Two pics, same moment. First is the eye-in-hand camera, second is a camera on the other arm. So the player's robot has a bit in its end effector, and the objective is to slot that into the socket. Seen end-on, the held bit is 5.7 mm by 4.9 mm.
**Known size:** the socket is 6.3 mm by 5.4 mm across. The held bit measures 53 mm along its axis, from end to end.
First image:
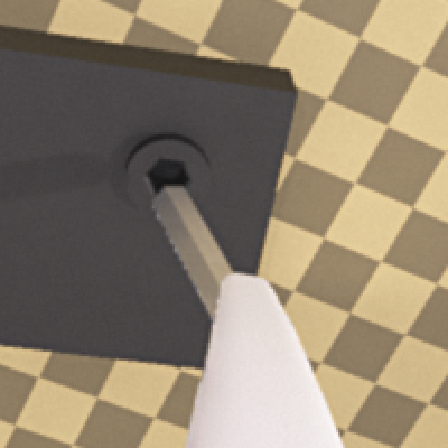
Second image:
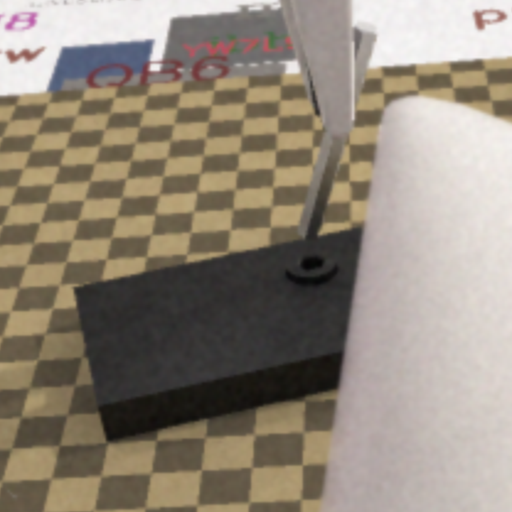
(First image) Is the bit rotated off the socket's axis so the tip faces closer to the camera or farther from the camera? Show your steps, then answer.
Tip at (170, 201)
10 mm back along its center line: (192, 242)
If it were straight, that would be at (172, 233)
The difference has a component of 12.1 px farther from the camera
At about 6.68 px/mm, that's 12.1 / 6.68 = 1.8 mm
Its rear end leans asin(1.8 / 10) = 10° that way, so its tip points closer to the camera
Answer: Closer
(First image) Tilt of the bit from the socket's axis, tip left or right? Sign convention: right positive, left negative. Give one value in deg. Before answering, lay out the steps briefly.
Tip at (170, 201)
10 mm back along its center line: (192, 242)
If it were straight, that would be at (172, 233)
The difference has a component of 19.8 px right
At about 7.52 px/mm, that's 19.8 / 7.52 = 2.6 mm
Its rear end leans asin(2.6 / 10) = 15° that way, so its tip points left
Answer: -15
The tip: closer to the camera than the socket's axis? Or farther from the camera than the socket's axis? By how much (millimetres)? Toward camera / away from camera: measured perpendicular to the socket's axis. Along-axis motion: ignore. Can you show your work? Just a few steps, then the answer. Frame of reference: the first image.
The first image: tip at (170, 201), socket at (168, 179)
The second image: tip at (307, 234), socket at (311, 262)
Let g be the gap along the axis, d the offset away from the first image's camera, and s the offset to the right in the first image
s ≈ 0.0 mm
In the first image it looks 3.0 mm out along the axis: 0.42 g + 0.91 d = 3.0
In the second image it looks 6.6 mm out along the axis: 0.84 g - 0.49 d + 0.22 s = 6.6
Solving: g = 7.7 mm, d = -0.3 mm
Answer: Closer, 0.3 mm
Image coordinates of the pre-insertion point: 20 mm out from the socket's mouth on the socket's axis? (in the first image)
(172, 242)
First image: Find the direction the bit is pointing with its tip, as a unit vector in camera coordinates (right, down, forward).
[-0.34, -0.58, 0.74]
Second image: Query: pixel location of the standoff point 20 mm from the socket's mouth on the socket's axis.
(303, 188)
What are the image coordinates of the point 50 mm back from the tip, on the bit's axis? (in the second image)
(363, 39)
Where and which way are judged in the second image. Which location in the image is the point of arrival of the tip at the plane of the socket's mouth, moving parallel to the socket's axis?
(310, 261)
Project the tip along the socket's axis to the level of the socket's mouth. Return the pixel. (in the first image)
(168, 178)
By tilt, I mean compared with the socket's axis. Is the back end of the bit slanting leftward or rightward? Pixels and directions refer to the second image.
It slants rightward.
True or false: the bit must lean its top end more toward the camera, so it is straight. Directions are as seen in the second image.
False
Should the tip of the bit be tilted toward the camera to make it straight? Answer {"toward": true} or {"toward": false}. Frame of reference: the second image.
{"toward": true}
